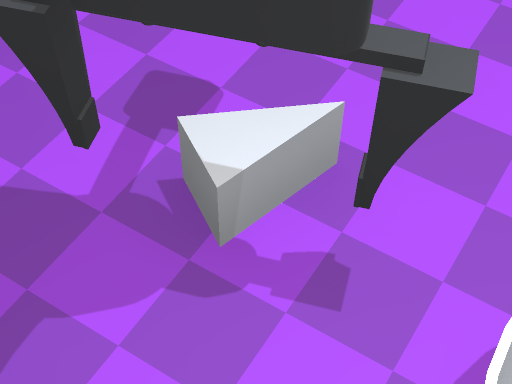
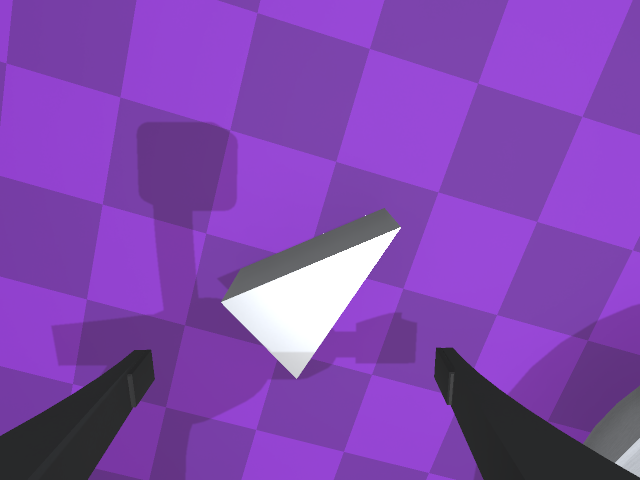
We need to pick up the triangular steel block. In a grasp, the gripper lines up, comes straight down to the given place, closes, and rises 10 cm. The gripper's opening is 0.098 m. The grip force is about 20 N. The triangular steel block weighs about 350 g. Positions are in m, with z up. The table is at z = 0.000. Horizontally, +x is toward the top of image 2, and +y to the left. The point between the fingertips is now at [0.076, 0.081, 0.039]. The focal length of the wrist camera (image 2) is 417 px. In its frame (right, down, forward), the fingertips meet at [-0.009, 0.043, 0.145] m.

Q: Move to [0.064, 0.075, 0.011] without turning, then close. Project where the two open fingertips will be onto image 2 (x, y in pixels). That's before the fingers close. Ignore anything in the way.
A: [196, 353] and [428, 351]

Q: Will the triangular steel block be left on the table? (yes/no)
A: yes
